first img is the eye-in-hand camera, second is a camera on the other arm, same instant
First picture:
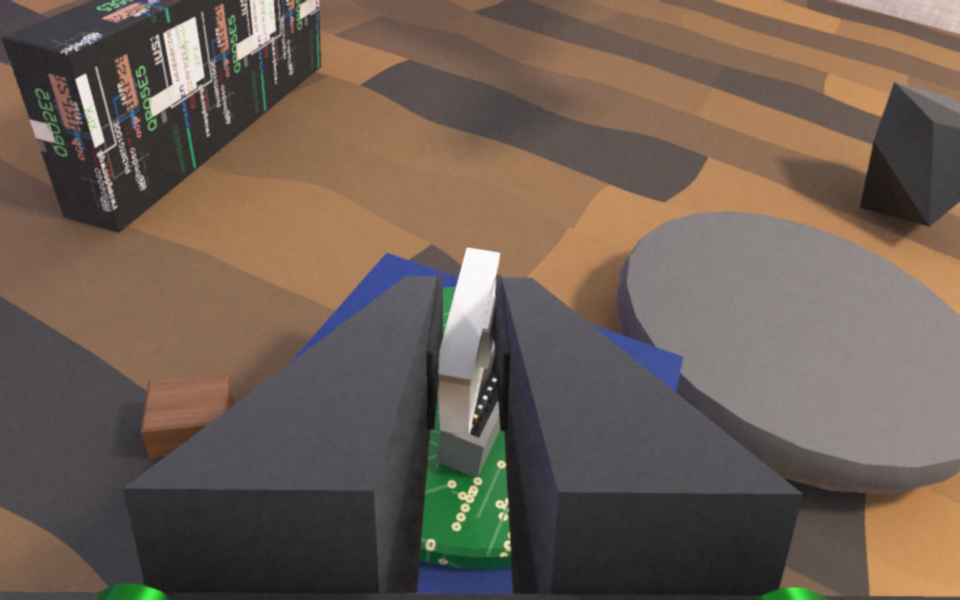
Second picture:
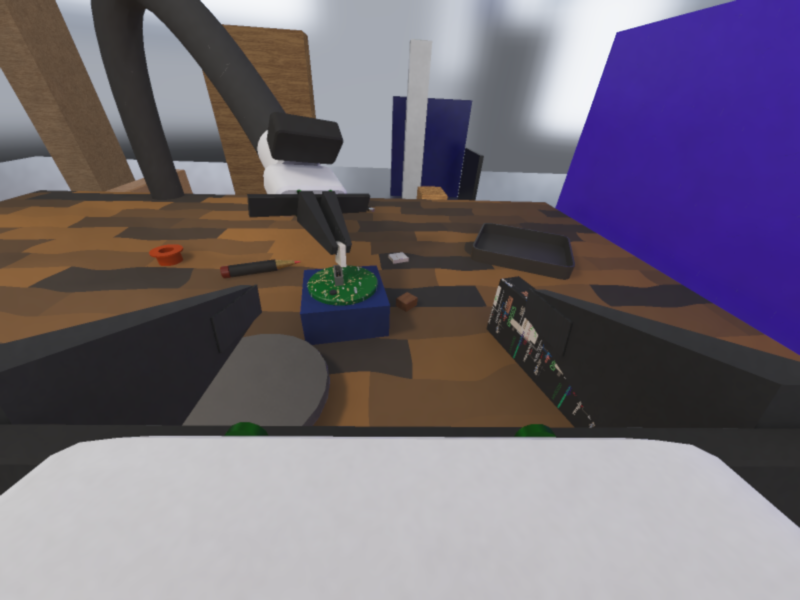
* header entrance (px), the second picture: (338, 270)
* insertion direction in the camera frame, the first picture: [-0.13, 0.74, 0.66]

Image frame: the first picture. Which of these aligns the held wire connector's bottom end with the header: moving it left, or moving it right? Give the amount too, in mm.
4 mm right

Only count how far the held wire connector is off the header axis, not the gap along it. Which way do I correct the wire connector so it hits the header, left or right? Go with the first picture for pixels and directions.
right
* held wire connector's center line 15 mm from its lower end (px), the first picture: (468, 330)
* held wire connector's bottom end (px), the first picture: (467, 376)

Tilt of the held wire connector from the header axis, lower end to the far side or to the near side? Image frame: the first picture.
far side

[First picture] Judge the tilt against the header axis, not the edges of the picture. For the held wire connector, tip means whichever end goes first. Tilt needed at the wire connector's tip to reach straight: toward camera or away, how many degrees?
Toward, 13°
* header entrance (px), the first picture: (488, 387)
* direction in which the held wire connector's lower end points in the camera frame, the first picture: [-0.02, 0.59, 0.81]
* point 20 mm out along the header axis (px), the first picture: (504, 309)
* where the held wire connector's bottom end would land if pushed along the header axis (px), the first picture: (464, 394)
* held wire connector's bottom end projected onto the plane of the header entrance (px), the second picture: (341, 268)

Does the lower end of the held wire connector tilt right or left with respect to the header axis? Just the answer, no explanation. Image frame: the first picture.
right

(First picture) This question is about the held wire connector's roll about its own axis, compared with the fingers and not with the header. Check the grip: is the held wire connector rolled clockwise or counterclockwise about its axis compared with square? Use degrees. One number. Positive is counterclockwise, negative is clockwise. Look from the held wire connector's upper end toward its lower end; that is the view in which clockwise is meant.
-11

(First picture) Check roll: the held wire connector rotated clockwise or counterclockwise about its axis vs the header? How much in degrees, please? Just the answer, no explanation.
12° counterclockwise

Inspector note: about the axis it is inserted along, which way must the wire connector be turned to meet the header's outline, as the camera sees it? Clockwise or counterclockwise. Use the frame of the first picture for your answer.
clockwise
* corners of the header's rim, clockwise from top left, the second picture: (334, 265), (340, 265), (341, 276), (335, 276)
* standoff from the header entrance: 5 mm
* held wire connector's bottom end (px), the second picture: (340, 264)

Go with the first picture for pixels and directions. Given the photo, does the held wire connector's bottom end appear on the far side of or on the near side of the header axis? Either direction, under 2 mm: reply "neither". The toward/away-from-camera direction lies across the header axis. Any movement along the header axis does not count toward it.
near side

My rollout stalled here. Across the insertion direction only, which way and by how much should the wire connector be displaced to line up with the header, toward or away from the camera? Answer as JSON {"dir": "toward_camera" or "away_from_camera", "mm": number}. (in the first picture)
{"dir": "away_from_camera", "mm": 3}

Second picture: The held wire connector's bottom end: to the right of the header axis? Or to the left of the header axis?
right

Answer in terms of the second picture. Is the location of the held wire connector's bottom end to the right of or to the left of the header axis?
right

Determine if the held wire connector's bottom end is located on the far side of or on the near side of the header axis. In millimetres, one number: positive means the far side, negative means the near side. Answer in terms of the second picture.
4
